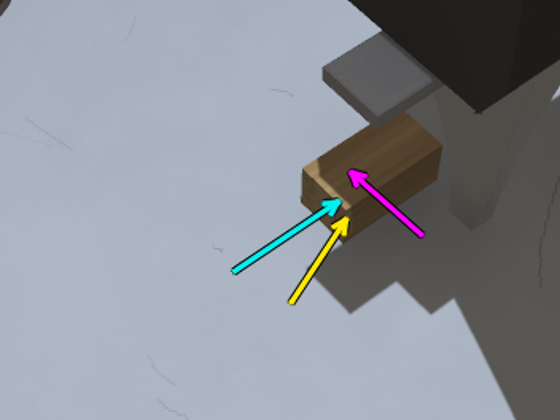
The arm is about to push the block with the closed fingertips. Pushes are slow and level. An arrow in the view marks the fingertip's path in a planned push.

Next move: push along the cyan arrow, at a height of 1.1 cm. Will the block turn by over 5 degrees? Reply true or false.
false
